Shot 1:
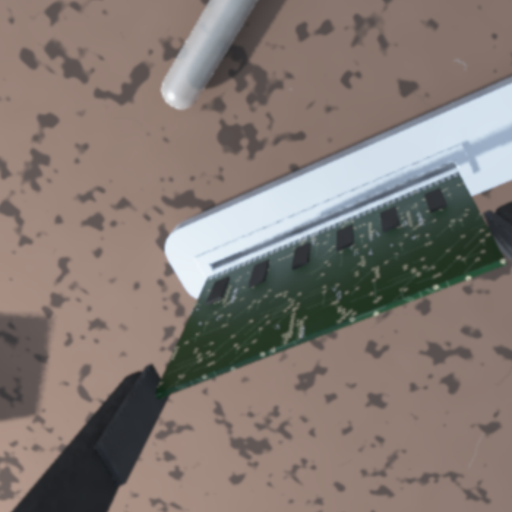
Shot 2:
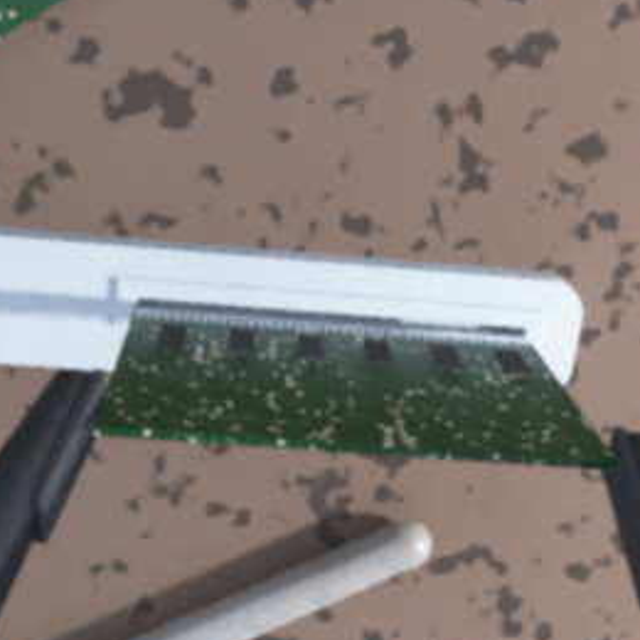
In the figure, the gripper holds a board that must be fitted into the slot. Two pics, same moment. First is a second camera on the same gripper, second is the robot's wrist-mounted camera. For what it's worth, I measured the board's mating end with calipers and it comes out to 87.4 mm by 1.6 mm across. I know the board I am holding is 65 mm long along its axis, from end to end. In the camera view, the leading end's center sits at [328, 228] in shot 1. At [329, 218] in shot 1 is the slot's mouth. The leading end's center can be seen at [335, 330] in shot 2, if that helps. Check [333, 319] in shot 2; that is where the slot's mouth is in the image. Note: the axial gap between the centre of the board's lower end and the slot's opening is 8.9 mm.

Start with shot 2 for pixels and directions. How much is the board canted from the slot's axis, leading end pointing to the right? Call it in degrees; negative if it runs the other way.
0
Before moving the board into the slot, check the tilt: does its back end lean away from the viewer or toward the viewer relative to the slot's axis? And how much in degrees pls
0°
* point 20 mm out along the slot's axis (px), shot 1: [326, 241]
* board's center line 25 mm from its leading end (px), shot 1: [326, 260]
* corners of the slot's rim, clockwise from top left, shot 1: [214, 262], [450, 163], [453, 169], [217, 268]
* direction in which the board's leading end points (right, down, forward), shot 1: [0.04, -0.38, 0.93]
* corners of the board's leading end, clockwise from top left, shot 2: [143, 312], [522, 341], [521, 348], [142, 319]
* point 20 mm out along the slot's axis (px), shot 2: [340, 347]
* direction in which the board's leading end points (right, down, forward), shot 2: [-0.06, -0.41, 0.91]
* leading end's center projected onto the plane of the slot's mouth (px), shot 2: [332, 318]
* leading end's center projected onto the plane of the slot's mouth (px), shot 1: [329, 218]
